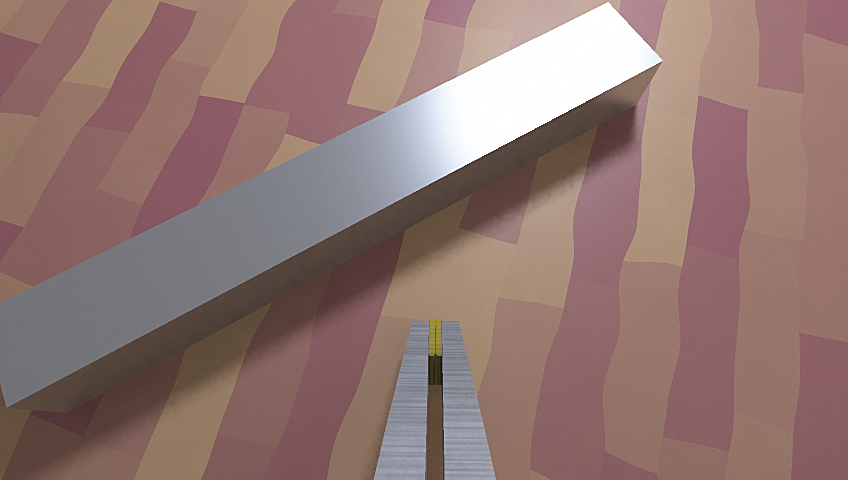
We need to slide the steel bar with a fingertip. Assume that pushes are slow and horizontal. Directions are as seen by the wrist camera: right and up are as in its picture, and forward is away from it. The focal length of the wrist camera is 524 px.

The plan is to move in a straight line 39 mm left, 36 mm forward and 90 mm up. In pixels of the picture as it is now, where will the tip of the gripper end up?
(338, 100)

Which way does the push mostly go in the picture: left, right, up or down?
up

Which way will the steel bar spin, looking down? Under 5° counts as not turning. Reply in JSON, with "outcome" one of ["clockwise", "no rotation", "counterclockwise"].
{"outcome": "counterclockwise"}

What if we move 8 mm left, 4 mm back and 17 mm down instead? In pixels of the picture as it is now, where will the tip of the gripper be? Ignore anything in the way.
(413, 386)
